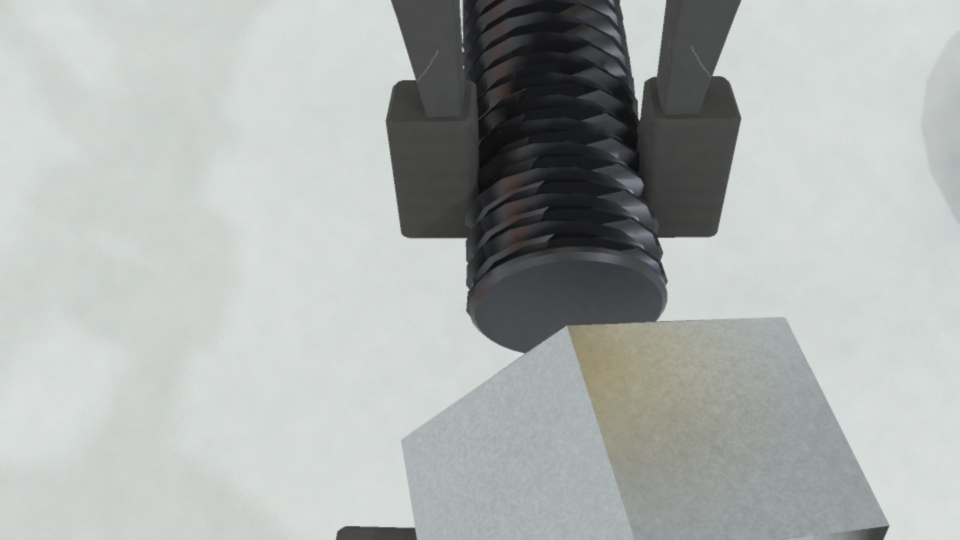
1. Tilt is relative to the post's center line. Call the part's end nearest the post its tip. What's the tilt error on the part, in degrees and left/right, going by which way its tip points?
10.8° left

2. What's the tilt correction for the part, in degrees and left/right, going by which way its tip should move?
10.8° right

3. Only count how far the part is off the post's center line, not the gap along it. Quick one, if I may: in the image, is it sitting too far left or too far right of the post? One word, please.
right
